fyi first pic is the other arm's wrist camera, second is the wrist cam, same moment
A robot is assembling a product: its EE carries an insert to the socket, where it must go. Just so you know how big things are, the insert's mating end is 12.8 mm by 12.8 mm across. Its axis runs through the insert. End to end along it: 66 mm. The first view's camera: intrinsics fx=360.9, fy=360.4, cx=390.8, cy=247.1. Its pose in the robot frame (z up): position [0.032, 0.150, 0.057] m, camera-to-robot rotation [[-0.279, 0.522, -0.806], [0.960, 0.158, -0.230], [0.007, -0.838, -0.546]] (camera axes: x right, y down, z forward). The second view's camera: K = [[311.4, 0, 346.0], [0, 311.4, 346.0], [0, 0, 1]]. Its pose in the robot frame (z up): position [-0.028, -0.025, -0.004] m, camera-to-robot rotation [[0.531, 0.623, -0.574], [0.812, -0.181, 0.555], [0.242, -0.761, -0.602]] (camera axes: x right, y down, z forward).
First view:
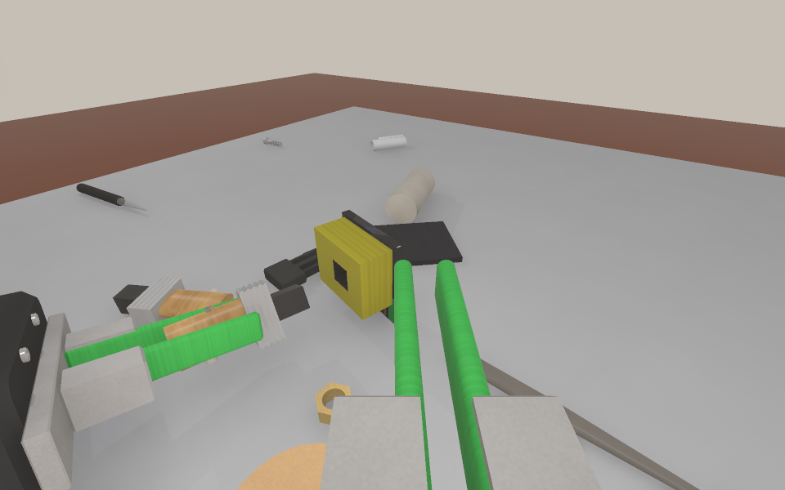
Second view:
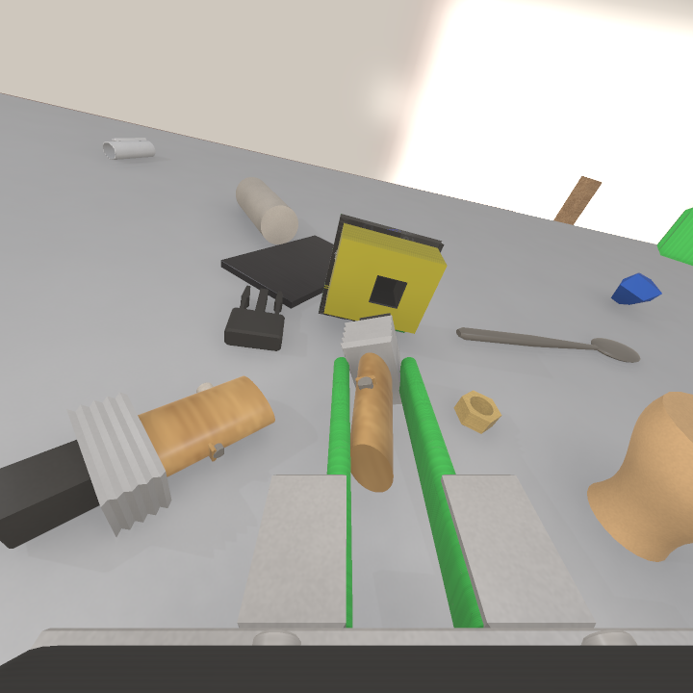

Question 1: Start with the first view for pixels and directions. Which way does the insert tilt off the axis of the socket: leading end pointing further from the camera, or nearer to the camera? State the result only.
Nearer

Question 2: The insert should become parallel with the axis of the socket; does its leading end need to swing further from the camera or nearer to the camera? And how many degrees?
4 degrees further

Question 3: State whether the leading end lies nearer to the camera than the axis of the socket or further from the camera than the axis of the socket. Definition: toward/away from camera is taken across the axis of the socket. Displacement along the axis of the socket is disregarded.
Further

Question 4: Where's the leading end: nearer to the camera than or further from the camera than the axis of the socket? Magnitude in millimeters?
7 mm further

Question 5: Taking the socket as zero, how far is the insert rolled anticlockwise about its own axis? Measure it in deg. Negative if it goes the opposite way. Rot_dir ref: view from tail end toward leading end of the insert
29

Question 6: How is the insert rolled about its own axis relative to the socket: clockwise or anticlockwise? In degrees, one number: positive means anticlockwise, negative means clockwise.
29

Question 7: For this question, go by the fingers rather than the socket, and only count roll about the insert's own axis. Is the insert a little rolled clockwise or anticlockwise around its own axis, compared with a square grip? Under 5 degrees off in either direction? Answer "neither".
Anticlockwise

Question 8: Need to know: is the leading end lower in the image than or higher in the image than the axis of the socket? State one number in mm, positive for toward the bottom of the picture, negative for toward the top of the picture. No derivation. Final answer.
2

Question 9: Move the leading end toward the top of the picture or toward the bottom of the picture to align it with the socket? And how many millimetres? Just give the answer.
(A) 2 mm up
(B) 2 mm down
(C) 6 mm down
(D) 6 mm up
A

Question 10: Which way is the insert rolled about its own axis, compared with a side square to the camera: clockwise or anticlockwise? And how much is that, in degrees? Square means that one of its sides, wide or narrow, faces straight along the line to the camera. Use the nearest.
12 degrees clockwise

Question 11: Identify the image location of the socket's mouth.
[340, 275]

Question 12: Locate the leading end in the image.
[303, 295]

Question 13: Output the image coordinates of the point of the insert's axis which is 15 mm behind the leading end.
[277, 306]

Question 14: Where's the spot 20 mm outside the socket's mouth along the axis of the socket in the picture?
[308, 289]

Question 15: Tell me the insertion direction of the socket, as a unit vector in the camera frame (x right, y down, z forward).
[0.78, -0.34, 0.53]

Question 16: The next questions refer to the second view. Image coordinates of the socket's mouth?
[387, 292]

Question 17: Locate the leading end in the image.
[377, 327]

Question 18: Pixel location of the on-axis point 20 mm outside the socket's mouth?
[391, 315]

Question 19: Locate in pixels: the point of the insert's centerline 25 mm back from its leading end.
[376, 366]

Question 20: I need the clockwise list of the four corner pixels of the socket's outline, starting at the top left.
[378, 276], [406, 283], [396, 307], [369, 301]

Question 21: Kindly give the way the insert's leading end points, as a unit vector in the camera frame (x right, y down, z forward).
[0.11, -0.62, 0.78]

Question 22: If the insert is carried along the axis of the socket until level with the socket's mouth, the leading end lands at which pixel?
[375, 301]

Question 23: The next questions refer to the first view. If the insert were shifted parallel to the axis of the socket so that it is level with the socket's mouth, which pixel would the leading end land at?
[337, 280]

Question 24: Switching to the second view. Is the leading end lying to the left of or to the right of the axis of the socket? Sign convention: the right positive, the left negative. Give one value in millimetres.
-6

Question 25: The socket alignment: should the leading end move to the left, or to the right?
Right
